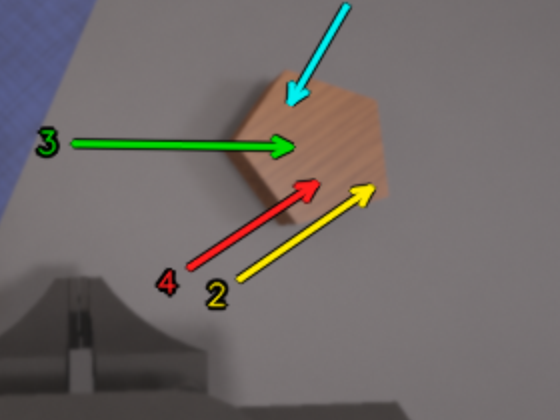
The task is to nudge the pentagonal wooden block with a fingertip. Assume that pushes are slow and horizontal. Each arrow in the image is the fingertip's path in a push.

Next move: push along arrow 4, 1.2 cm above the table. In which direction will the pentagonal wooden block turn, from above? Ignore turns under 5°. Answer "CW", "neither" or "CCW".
CCW

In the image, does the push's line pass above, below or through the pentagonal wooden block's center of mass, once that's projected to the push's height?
Below it

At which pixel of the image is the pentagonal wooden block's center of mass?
(306, 148)

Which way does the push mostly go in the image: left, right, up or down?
right

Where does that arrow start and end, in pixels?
From (190, 267) to (315, 184)
